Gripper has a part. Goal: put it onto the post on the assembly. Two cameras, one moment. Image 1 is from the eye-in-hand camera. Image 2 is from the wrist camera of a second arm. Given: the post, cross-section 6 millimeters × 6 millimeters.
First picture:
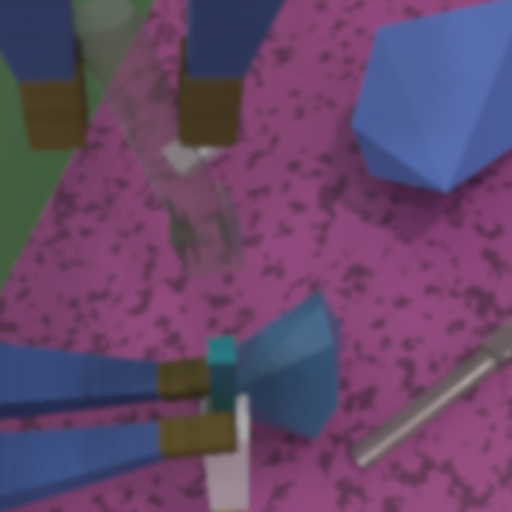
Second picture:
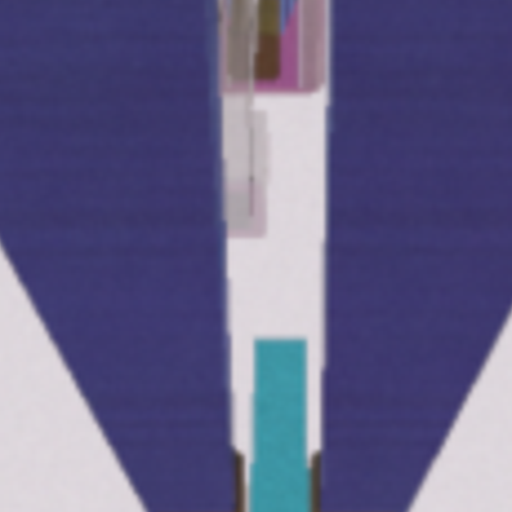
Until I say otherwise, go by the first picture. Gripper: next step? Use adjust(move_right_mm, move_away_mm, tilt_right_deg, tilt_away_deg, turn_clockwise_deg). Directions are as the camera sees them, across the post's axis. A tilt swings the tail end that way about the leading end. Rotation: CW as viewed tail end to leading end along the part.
adjust(0.0, -7.4, 10, 0, 0)
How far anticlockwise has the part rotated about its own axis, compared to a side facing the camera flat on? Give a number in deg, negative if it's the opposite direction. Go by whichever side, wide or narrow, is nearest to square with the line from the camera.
-20
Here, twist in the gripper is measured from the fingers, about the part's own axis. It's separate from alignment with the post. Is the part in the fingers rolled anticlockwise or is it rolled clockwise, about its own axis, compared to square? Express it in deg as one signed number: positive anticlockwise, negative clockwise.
0
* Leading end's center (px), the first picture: [214, 248]
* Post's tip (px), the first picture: [221, 349]
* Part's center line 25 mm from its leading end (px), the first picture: [183, 185]
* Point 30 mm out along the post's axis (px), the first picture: [217, 290]
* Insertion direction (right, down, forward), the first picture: [0.09, 0.57, 0.82]
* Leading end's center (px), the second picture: [225, 210]
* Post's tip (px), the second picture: [280, 358]
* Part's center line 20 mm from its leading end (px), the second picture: [230, 116]
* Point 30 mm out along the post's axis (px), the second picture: [282, 221]
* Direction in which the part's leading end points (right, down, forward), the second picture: [-0.01, 0.81, -0.59]
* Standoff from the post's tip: 32.6 mm
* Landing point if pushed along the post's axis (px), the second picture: [216, 358]
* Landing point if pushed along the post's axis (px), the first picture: [219, 317]
